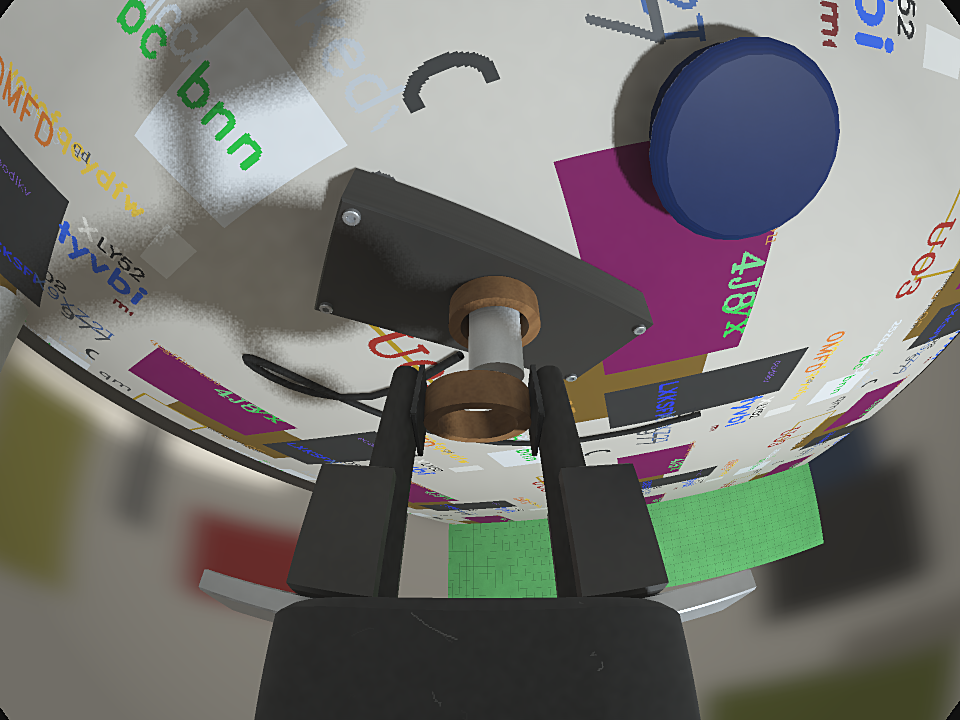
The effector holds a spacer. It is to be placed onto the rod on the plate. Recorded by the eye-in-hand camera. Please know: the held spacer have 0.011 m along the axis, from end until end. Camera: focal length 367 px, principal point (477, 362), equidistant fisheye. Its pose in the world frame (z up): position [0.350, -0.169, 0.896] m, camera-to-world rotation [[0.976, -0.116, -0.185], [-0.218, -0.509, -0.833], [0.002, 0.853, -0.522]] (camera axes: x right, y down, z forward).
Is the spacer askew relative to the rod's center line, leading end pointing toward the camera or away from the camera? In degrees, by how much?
0°
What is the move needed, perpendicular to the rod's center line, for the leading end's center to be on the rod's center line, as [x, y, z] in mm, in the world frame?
[6.7, -1.9, 0.0]
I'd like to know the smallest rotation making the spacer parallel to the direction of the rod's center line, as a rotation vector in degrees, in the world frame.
[0, 0, 0]
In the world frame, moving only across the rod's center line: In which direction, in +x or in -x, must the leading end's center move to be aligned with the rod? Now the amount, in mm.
6.7 mm +x
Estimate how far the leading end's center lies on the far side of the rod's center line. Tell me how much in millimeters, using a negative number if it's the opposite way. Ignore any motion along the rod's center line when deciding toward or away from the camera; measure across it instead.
-0.6
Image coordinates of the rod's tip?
(496, 376)
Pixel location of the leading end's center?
(477, 395)
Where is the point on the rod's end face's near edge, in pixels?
(496, 362)
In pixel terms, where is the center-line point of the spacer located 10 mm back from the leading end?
(477, 421)
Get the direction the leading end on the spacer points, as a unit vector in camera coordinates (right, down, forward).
[0.00, -0.85, 0.52]
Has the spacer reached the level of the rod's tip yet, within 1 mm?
no
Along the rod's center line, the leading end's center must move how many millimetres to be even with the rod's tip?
7.7 mm
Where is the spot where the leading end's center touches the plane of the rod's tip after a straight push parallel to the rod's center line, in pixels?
(477, 376)
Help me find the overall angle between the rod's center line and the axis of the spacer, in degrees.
0
